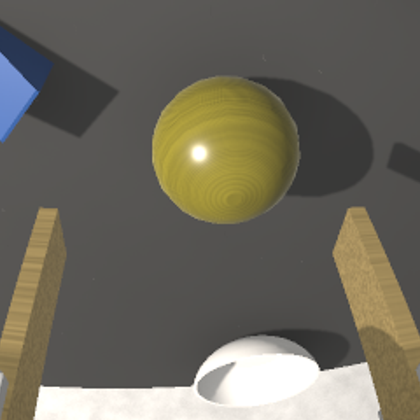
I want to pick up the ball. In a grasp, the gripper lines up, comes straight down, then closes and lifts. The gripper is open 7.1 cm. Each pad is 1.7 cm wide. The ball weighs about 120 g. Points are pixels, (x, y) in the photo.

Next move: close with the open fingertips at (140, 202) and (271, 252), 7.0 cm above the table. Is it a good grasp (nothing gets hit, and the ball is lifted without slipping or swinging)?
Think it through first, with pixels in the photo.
Way in: clear.
Between the pads: nothing. They close 0.1 cm short of it.
Answer: No.
